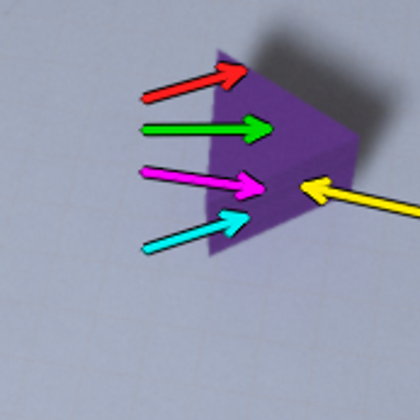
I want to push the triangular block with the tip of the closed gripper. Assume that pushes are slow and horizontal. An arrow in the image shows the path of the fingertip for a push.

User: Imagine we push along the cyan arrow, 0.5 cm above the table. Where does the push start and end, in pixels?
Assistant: From (146, 249) to (244, 217)

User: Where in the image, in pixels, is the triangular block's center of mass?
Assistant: (260, 157)

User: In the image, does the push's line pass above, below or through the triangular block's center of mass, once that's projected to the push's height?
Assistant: Below it

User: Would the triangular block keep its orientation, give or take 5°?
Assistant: No.
